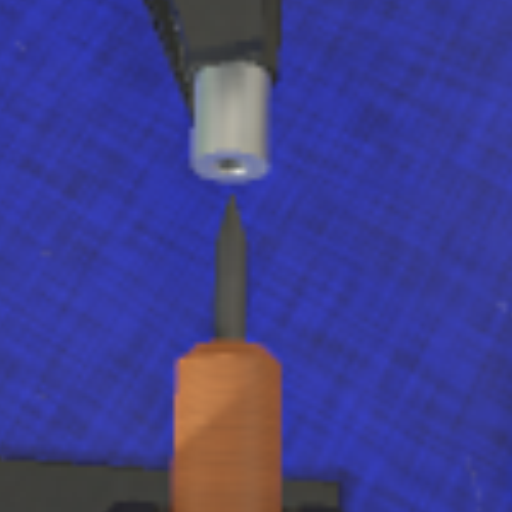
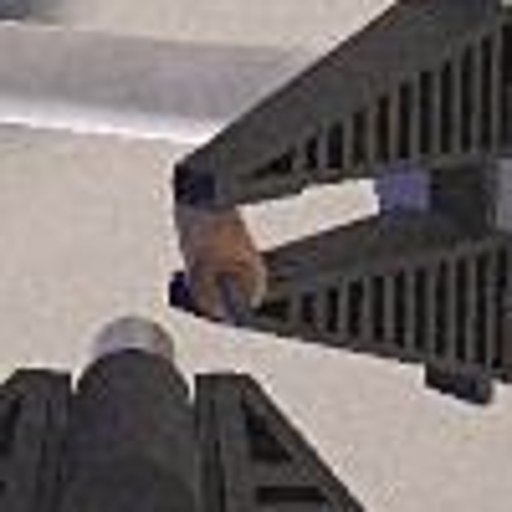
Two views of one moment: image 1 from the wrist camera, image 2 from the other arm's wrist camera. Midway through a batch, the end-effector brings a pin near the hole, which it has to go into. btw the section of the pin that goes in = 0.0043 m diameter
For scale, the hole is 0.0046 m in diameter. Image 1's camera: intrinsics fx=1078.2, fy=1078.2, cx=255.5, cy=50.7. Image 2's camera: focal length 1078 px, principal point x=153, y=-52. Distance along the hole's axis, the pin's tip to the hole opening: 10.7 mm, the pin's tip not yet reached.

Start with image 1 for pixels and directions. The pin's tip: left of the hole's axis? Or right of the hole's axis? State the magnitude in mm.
0 mm
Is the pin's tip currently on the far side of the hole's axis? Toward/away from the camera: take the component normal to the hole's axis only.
No
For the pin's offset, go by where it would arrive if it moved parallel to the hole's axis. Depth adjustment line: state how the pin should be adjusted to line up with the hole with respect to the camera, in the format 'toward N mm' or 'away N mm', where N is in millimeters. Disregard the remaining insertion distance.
away 16 mm
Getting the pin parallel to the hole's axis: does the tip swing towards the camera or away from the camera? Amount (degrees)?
1.9 degrees away
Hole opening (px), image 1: x=230, y=167
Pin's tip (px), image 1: x=232, y=195
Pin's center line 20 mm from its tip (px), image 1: x=229, y=350
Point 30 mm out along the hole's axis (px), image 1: x=223, y=371
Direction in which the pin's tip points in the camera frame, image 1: [0.01, -0.89, 0.45]
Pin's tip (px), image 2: x=245, y=329
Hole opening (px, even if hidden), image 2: x=132, y=359
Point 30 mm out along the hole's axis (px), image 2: x=134, y=287
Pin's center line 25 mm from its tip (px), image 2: x=225, y=272
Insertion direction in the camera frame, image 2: [0.01, 0.01, -1.00]
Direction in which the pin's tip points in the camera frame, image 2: [0.04, 0.02, -1.00]
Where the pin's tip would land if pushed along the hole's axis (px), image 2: x=252, y=358
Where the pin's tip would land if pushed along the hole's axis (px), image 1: x=234, y=122
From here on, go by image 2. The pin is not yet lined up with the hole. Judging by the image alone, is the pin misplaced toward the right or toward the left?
Toward the right
